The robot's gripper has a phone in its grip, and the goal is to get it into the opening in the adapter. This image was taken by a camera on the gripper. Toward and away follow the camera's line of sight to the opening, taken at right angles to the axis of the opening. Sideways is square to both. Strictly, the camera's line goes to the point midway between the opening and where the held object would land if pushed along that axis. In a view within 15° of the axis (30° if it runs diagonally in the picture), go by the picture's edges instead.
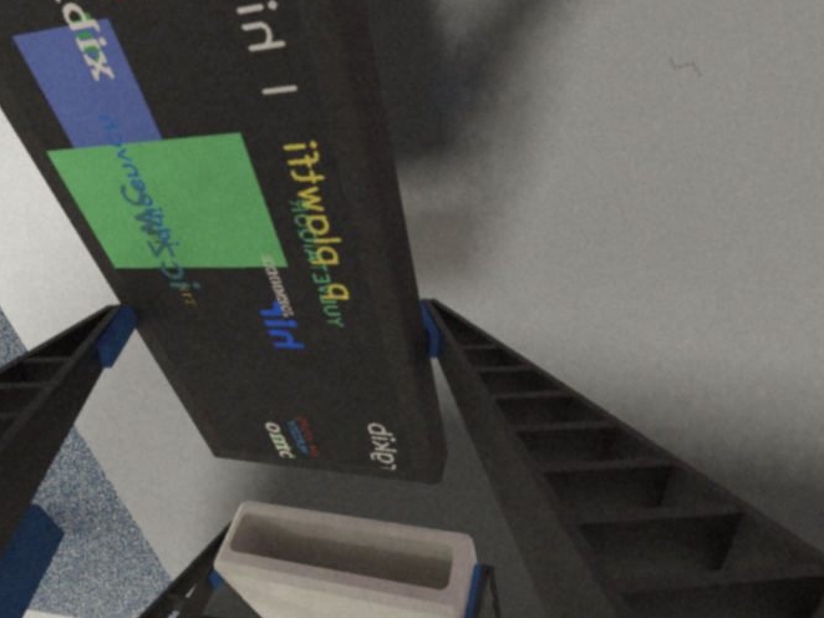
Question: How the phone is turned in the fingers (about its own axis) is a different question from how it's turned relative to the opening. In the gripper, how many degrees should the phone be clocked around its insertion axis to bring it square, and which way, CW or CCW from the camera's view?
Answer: 23° CCW

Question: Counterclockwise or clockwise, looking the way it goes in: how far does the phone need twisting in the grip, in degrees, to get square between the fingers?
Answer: counterclockwise, 23 degrees

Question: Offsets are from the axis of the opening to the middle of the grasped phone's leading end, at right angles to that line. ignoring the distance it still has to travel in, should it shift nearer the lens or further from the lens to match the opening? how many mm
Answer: nearer the lens, 10.0 mm

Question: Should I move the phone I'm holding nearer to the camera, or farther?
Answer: I should move it nearer.

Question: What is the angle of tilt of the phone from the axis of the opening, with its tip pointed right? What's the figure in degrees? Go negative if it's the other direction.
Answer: -3

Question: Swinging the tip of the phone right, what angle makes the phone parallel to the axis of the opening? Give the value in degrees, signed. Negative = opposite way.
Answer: 3

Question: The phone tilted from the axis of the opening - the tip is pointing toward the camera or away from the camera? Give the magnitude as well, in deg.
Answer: 4° toward

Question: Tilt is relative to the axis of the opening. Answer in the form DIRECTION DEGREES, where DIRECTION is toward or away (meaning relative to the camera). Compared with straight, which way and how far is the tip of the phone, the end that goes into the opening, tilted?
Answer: toward 4
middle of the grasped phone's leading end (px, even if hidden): x=325, y=454
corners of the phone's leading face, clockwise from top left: x=231, y=430, x=446, y=452, x=438, y=484, x=215, y=456
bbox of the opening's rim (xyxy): [226, 511, 455, 591]
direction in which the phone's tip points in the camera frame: [0.19, 0.73, 0.65]
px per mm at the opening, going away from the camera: 3.2
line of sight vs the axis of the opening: 30°
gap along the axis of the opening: 26.7 mm
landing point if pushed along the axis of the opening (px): x=349, y=505
